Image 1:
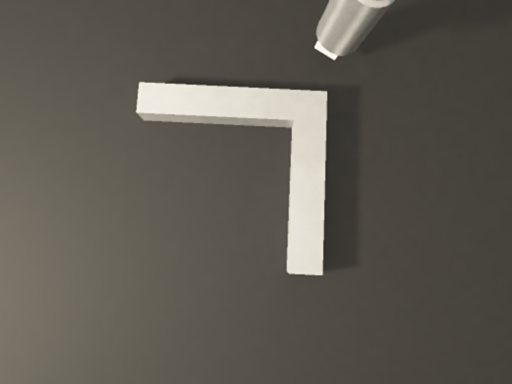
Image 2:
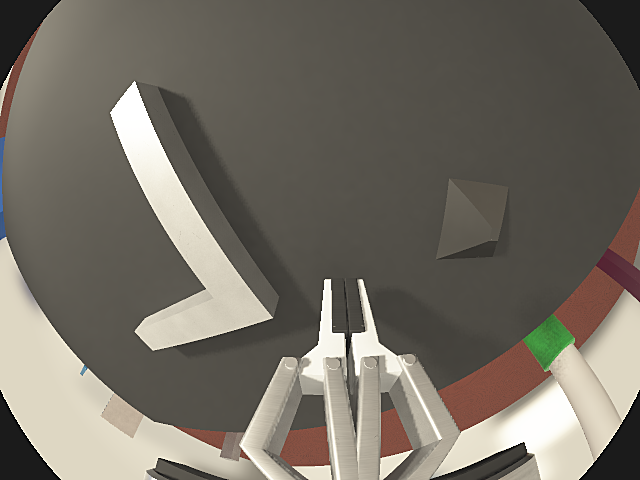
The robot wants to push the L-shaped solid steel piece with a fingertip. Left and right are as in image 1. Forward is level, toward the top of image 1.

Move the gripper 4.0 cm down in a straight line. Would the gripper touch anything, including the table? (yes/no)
yes
